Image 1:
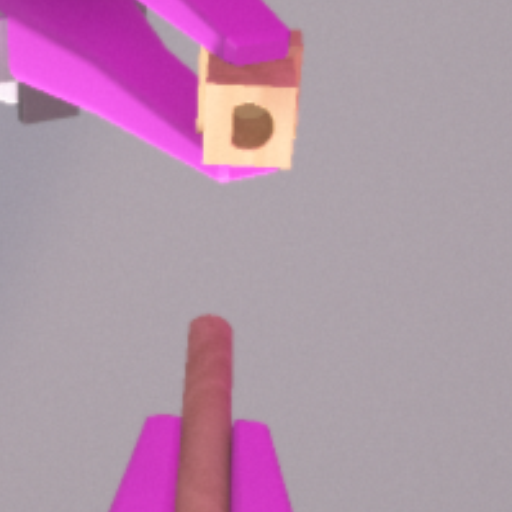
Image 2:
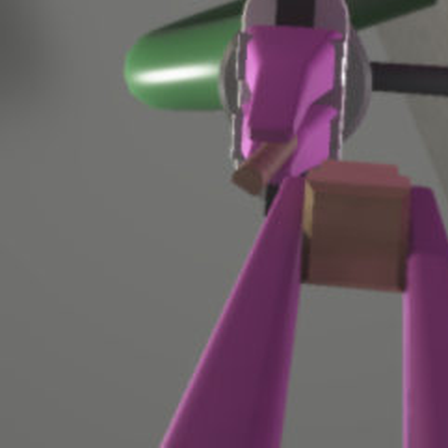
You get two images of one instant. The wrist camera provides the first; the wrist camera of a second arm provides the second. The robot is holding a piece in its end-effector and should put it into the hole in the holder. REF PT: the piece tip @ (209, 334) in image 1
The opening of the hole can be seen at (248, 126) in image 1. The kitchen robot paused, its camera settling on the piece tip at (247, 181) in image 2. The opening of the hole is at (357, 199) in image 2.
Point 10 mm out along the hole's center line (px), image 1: (248, 154)
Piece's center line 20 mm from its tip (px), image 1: (205, 410)
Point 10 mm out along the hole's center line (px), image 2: (358, 186)
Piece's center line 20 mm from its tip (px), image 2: (265, 162)
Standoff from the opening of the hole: 24 mm
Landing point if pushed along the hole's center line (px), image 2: (229, 211)
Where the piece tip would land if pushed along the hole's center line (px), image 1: (213, 254)
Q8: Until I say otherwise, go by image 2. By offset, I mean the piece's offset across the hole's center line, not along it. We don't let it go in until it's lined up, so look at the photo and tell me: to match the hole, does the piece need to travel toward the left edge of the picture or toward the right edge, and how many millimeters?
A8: Toward the right edge, 23 mm
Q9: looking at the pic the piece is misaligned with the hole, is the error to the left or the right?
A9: to the left
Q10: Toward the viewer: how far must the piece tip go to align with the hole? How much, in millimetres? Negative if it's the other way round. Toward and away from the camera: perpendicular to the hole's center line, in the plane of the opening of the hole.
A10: 11
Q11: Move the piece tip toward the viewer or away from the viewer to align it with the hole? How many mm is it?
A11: Toward, 11 mm
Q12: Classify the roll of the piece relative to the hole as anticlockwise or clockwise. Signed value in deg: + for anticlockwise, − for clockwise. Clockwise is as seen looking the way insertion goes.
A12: 28
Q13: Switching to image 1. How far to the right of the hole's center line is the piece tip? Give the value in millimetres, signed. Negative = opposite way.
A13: -5
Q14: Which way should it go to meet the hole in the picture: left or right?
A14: Right
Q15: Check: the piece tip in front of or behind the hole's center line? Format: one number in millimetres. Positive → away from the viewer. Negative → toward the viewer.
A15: 25
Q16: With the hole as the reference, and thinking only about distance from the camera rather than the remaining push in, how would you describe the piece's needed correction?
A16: Closer to the camera
